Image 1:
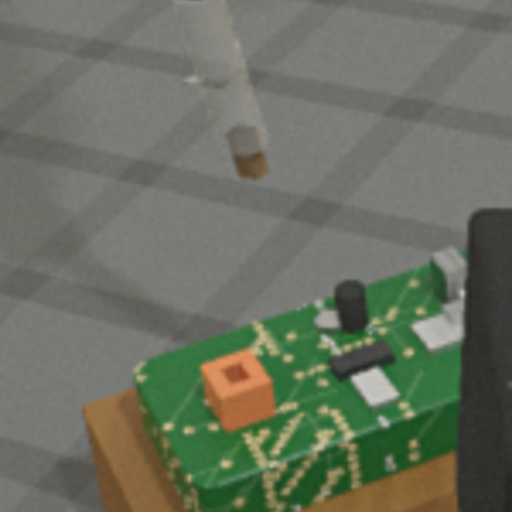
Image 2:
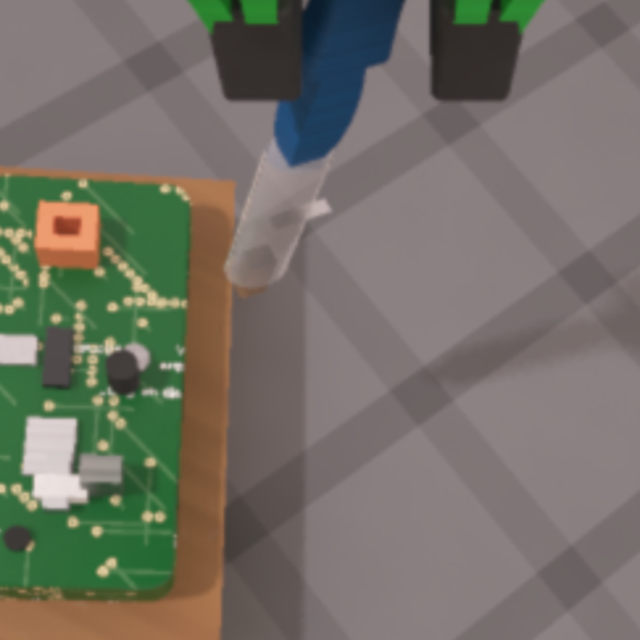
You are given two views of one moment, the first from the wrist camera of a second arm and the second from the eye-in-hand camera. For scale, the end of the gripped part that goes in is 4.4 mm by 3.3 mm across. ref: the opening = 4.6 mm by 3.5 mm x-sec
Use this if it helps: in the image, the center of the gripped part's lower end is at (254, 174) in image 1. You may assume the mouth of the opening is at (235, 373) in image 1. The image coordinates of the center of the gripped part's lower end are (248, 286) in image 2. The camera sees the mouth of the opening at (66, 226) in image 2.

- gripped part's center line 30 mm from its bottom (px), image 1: (204, 19)
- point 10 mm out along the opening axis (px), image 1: (227, 324)
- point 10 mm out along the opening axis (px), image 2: (60, 196)
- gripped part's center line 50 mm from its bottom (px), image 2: (329, 72)
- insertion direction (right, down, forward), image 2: [-0.13, 0.33, 0.94]
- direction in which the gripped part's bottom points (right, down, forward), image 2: [-0.28, 0.42, 0.86]
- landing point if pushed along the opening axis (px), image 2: (244, 327)
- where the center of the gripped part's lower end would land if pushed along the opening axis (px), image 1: (265, 249)

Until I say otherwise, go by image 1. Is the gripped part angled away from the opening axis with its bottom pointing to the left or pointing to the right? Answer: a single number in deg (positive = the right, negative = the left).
8.3

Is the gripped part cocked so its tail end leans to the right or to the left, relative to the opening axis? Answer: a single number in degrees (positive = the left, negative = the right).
8.3

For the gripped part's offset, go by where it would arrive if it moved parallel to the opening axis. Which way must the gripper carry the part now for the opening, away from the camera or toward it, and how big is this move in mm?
Toward the camera, 33.7 mm.

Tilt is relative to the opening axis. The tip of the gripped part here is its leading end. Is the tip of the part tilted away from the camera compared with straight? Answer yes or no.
no

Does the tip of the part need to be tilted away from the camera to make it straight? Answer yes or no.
yes

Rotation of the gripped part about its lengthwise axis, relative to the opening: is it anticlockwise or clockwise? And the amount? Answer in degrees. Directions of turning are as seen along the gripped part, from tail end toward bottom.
anticlockwise, 28.1°

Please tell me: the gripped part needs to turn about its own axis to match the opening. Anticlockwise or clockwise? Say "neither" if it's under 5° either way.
clockwise
